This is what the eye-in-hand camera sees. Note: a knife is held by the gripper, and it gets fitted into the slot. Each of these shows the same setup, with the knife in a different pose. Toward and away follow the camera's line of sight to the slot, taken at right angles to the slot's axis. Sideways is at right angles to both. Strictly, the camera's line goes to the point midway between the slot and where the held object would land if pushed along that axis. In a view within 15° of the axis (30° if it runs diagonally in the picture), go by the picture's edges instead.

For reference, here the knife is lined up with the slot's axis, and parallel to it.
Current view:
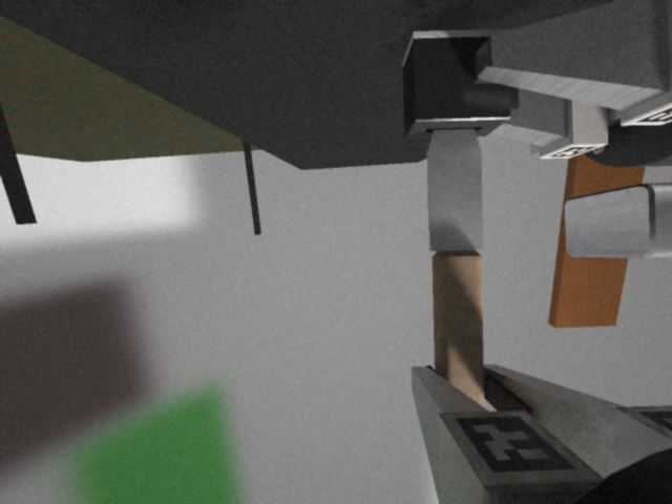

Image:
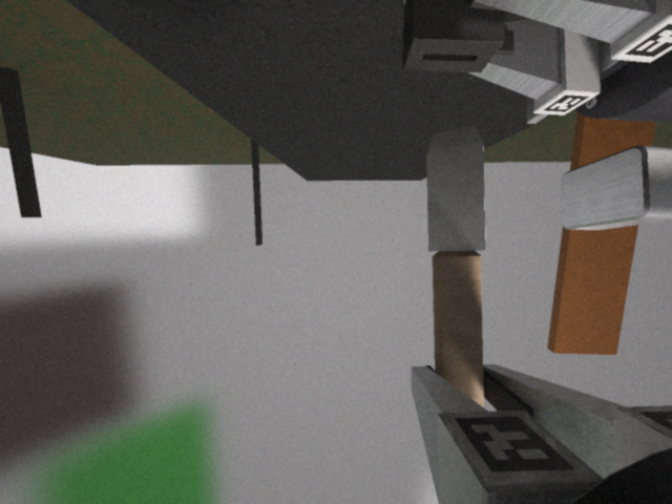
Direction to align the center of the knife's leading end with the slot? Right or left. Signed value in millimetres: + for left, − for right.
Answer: 2
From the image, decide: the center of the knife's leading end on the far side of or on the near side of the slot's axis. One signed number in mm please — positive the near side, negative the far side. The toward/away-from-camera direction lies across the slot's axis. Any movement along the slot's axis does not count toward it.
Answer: 2
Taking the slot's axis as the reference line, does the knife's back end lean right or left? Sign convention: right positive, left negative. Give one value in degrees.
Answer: 2
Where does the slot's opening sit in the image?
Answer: (449, 57)
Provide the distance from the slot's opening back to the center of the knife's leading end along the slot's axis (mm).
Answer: 30 mm

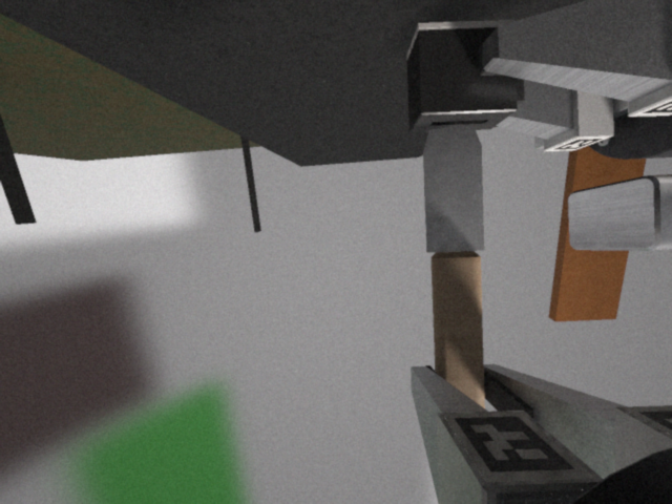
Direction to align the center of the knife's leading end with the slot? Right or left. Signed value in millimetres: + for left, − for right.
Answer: -3
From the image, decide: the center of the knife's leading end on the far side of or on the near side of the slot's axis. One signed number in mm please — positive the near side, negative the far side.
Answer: 4
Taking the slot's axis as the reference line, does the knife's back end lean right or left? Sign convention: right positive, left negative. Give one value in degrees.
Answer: 0
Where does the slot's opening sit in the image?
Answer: (459, 122)
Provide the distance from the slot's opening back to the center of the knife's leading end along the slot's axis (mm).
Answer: 2 mm

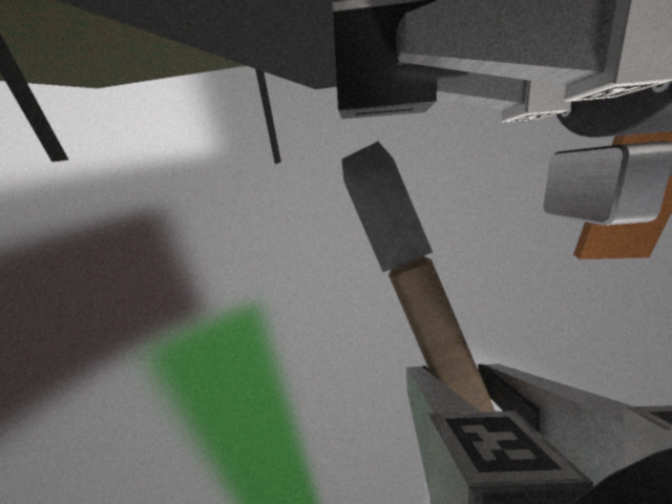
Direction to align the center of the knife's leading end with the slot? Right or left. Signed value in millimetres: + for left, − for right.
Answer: -9
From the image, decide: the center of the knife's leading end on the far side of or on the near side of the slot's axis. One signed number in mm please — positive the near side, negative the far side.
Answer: 4
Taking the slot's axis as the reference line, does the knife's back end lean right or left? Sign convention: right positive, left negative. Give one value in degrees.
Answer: 22
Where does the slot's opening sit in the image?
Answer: (384, 111)
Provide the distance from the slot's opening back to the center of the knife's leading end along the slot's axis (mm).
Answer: 13 mm

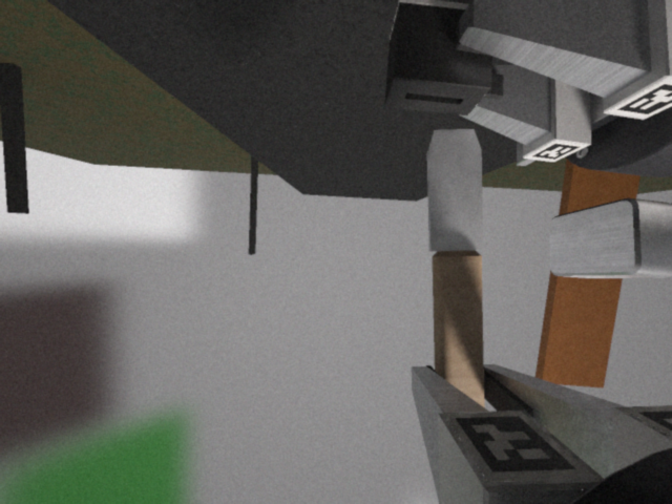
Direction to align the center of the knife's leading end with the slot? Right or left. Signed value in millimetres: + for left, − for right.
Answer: 7
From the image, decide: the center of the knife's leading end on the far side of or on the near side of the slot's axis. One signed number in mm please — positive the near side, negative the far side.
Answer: -7
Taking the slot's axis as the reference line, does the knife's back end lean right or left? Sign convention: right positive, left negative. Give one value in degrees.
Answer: 4
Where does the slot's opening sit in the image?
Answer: (433, 98)
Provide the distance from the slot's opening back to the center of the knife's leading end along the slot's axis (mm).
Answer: 8 mm

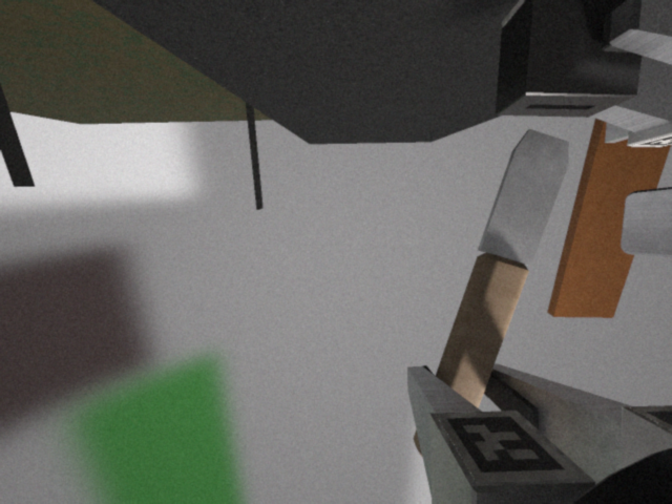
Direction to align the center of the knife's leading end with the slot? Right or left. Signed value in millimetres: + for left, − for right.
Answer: -2
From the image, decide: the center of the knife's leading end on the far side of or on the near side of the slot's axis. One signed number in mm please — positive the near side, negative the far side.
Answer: -7
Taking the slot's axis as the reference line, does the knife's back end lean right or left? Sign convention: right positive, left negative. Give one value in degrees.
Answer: -12
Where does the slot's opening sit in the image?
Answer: (559, 107)
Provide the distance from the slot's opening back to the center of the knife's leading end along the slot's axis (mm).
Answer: 6 mm

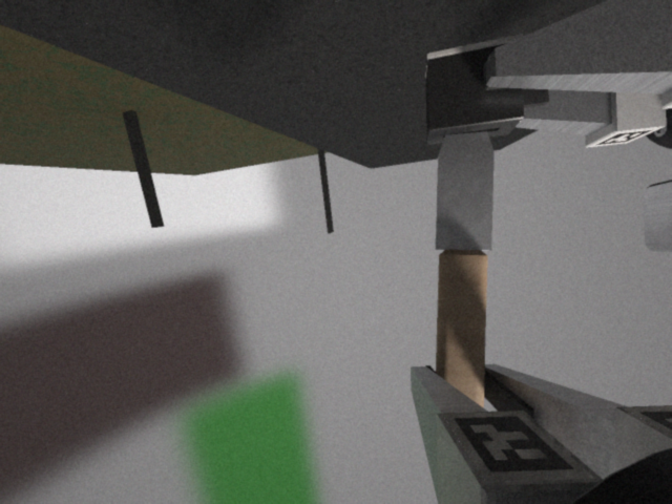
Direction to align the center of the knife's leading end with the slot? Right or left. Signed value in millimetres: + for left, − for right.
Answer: -2
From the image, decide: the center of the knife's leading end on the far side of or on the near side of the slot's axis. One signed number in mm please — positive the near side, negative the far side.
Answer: 7
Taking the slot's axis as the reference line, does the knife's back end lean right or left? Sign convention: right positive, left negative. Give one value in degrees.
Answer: -2
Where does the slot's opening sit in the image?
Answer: (470, 132)
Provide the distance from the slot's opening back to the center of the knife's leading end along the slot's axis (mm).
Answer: 3 mm

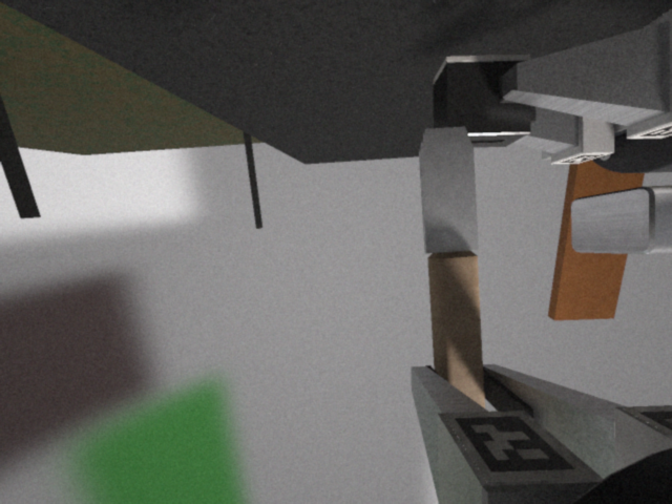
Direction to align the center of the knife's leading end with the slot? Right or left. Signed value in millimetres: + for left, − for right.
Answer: -12
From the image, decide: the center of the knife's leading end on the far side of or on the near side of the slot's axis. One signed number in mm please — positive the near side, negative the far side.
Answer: 23
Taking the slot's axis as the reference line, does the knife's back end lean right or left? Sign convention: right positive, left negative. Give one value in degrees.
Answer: 2
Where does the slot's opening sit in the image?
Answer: (479, 141)
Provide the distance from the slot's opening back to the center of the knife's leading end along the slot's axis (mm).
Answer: 0 mm
